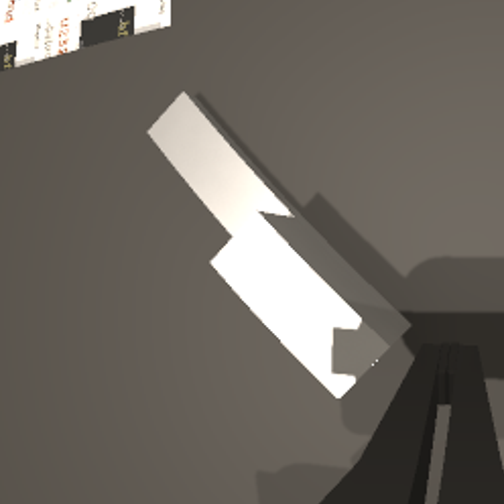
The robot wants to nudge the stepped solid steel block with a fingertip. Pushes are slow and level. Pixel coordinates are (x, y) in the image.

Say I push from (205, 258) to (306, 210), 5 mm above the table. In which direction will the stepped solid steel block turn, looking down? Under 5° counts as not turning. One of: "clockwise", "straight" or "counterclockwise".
clockwise
